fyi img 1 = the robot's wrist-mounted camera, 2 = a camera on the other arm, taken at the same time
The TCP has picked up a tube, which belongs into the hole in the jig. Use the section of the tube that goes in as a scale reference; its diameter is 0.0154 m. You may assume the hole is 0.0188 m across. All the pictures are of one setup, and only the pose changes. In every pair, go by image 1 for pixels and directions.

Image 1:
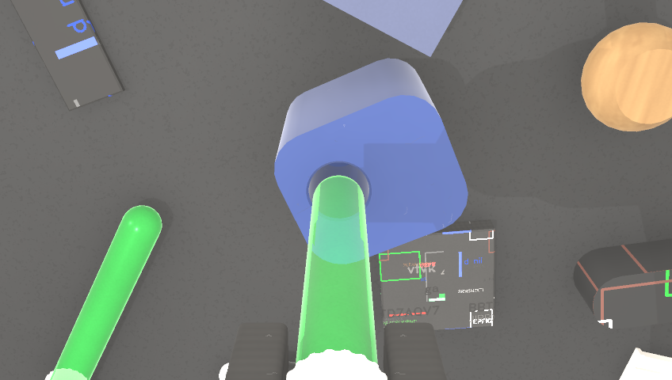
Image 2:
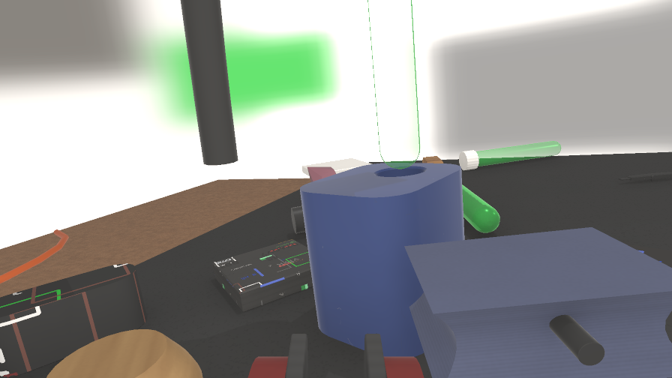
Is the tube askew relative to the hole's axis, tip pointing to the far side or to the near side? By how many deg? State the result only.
Far side, 0.4°
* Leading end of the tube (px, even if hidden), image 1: [338, 191]
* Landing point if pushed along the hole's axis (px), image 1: [338, 190]
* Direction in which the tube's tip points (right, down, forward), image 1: [0.01, -0.37, 0.93]

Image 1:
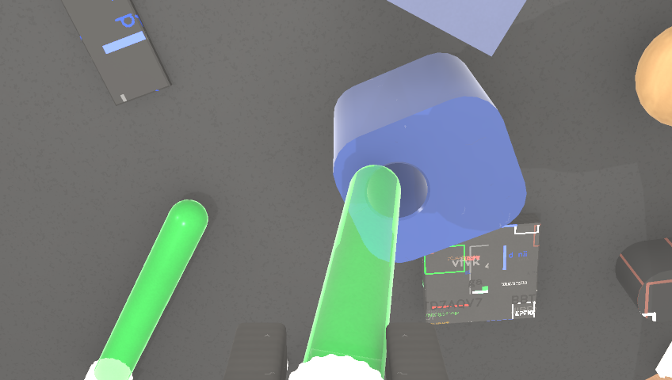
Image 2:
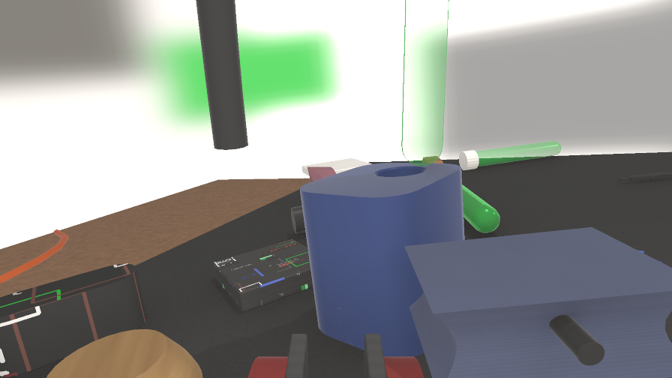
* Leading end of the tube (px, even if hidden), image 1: [376, 180]
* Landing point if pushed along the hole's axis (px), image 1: [376, 178]
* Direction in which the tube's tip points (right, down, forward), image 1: [0.13, -0.42, 0.90]

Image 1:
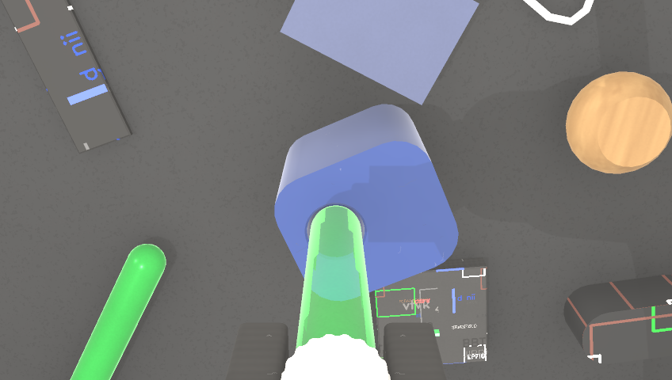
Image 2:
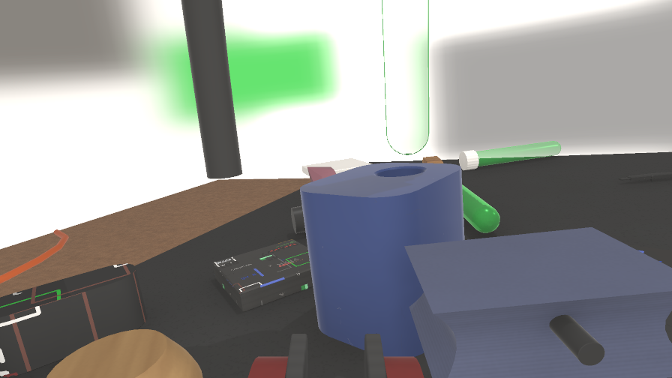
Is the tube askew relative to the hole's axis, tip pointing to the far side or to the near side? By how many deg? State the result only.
Far side, 5.2°
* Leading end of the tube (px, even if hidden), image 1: [335, 223]
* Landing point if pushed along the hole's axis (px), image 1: [335, 215]
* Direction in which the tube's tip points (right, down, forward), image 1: [0.00, -0.25, 0.97]

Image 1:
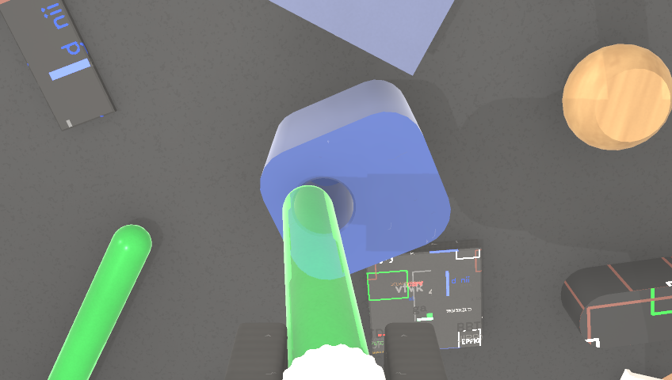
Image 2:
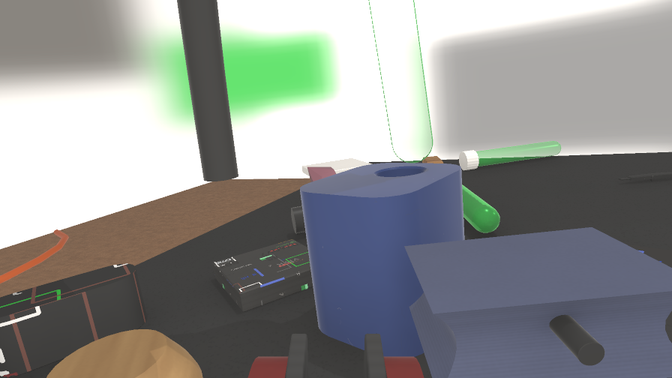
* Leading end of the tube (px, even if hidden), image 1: [306, 201]
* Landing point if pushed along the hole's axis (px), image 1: [307, 198]
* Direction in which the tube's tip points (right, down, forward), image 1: [-0.09, -0.33, 0.94]

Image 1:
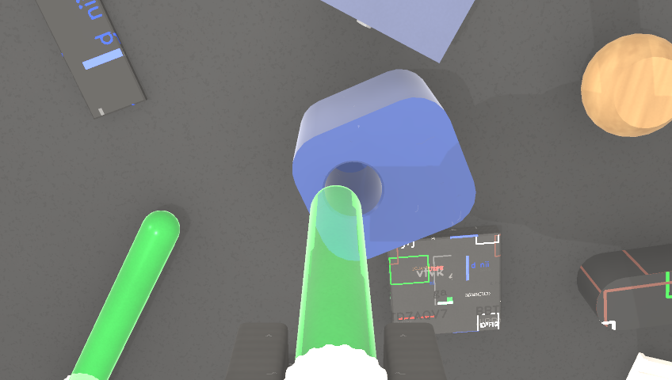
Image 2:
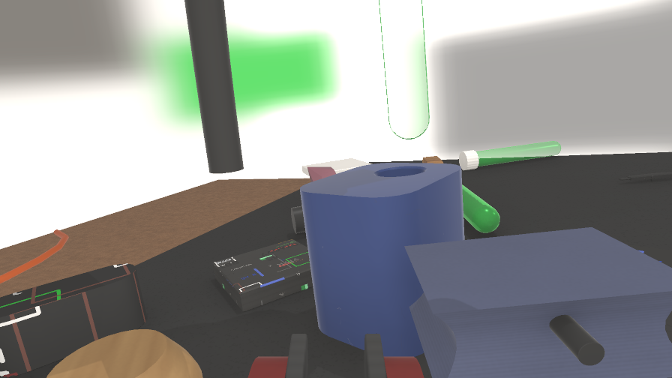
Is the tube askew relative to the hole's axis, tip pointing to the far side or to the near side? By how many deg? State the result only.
0.0°
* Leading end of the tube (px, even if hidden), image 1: [335, 201]
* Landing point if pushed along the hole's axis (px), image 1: [335, 189]
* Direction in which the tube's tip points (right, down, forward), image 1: [0.00, -0.33, 0.94]
